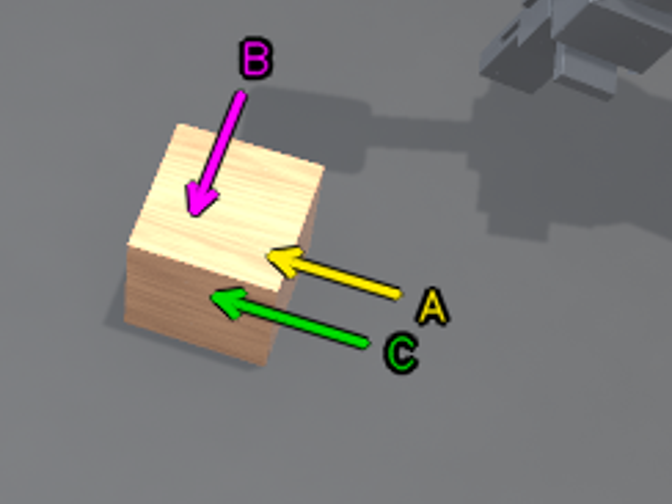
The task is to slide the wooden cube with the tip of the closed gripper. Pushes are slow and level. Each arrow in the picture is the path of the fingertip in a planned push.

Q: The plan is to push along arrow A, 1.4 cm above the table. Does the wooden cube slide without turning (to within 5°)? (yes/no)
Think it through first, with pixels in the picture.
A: The push goes from [396, 294] to [273, 256].
In the picture, it goes mostly left.
The center of mass is at [222, 246]. Projected to the push's height, it's at [219, 265].
The push's line passes above the center of mass.
Pushing left, above the center of mass, turns it counterclockwise.
Answer: no
